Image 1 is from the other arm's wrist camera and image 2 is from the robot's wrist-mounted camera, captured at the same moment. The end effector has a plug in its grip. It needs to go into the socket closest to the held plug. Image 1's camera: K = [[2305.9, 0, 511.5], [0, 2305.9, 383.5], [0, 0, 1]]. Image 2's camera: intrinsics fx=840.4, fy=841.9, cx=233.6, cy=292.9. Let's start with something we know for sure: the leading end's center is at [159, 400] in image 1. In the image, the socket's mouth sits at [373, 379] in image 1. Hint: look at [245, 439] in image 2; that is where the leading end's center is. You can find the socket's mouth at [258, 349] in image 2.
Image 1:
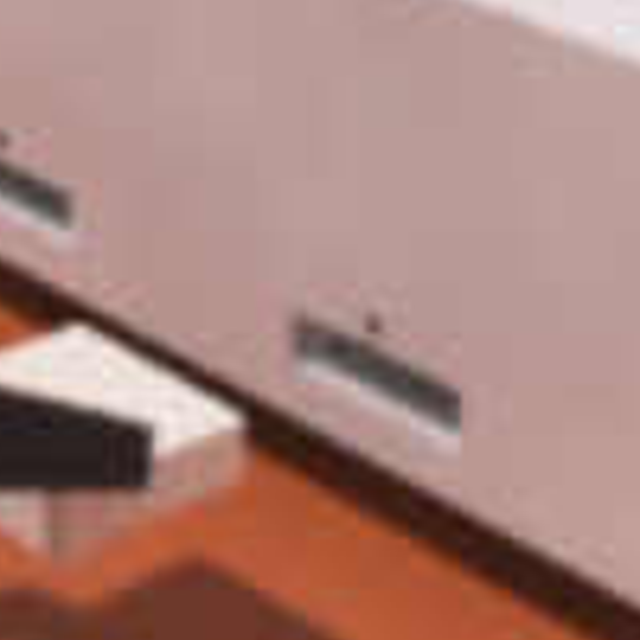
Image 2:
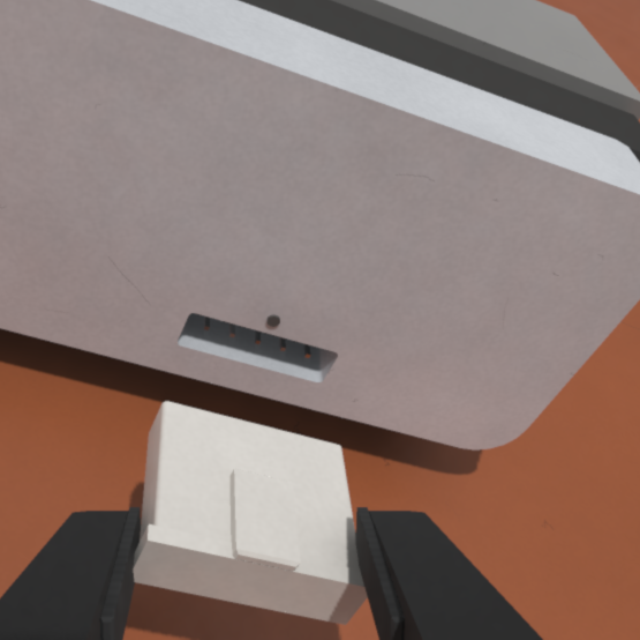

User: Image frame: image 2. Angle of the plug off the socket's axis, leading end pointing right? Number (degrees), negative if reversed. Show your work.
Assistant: Leading end at [245, 439]
20 mm back along its center line: [251, 576]
If it were straight, that would be at [248, 581]
The difference has a component of 3.8 px right
At about 9.26 px/mm, that's 3.8 / 9.26 = 0.4 mm
Its back end leans asin(0.4 / 20) = 1° that way, so its leading end points left
So: -1
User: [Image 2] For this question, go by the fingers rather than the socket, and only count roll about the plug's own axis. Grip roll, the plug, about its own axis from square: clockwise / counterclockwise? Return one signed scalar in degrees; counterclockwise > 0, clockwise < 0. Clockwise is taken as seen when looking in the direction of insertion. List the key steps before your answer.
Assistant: Across its leading end, its midline runs from [155, 417] to [332, 461]
Square in the fingers, that would run from [151, 441] to [340, 438]
So it's rolled about 21° clockwise
So: -21
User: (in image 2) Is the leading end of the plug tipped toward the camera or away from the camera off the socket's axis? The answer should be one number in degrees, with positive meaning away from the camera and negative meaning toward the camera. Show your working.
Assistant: Leading end at [245, 439]
20 mm back along its center line: [251, 576]
If it were straight, that would be at [248, 581]
The difference has a component of 4.4 px toward the camera
At about 5.22 px/mm, that's 4.4 / 5.22 = 0.8 mm
Its back end leans asin(0.8 / 20) = 2° that way, so its leading end points away from the camera
So: 2
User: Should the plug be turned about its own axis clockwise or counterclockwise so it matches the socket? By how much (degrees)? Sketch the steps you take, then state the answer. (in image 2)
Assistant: Across its leading end, its midline runs from [155, 417] to [332, 461]
Matched to the socket, that would run from [155, 417] to [332, 460]
So it's rolled about 0°
So: 0 degrees
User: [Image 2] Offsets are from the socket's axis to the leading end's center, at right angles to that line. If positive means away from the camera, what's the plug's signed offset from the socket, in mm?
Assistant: -6.5 mm
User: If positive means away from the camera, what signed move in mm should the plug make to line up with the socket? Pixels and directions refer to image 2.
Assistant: +6.5 mm
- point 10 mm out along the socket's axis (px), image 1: [300, 414]
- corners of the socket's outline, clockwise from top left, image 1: [291, 307], [461, 393], [459, 454], [292, 366]
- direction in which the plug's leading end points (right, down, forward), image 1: [0.68, -0.30, 0.67]
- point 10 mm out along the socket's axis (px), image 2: [259, 396]
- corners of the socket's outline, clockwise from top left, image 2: [190, 311], [339, 353], [321, 383], [175, 344]
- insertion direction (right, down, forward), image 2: [0.00, -0.63, 0.78]
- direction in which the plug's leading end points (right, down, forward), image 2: [-0.02, -0.60, 0.80]
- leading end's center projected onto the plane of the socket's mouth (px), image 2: [244, 317]
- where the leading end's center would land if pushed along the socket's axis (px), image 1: [344, 318]
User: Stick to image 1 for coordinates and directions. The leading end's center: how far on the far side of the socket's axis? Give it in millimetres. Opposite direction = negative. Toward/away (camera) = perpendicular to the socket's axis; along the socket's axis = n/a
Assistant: 0.2
